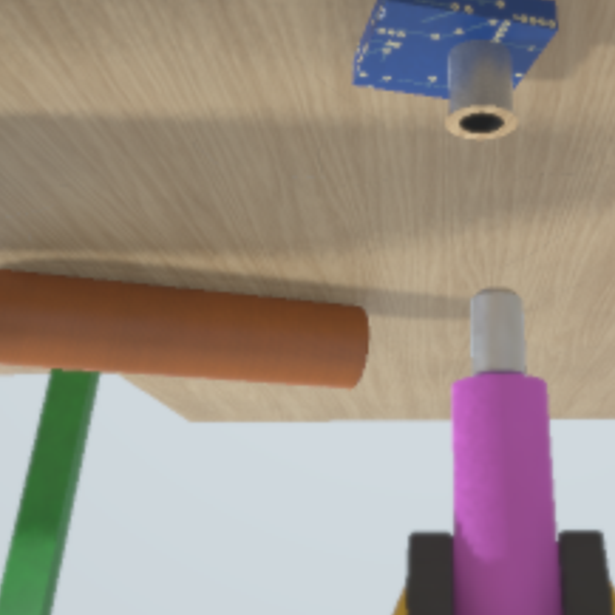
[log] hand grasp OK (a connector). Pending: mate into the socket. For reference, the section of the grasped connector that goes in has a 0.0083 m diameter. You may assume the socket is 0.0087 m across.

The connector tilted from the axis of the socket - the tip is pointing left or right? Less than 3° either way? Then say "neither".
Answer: neither
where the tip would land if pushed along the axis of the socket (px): [489, 97]
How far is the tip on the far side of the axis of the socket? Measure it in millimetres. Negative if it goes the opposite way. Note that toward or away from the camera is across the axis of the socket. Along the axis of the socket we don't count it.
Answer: -9.9
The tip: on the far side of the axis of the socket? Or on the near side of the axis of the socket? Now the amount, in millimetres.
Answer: near side, 9.9 mm
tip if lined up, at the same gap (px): [486, 310]
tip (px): [496, 293]
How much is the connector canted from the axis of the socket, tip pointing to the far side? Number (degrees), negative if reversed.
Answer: 1.7
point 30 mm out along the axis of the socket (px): [485, 277]
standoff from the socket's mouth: 35.7 mm
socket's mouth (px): [481, 123]
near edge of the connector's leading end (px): [496, 287]
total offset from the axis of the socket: 10.0 mm
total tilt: 1.7°
